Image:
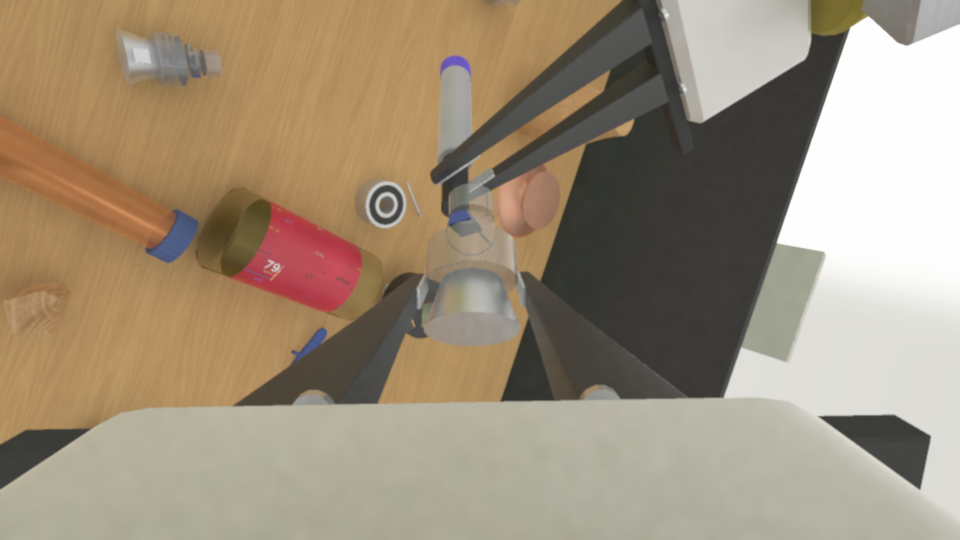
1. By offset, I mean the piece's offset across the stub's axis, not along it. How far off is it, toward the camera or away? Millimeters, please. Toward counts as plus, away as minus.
+21 mm

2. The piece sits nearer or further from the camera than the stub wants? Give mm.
Nearer, 21 mm.

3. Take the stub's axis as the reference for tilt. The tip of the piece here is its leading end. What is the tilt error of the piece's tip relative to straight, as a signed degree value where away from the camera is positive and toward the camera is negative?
-8°

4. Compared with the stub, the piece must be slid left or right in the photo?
Left
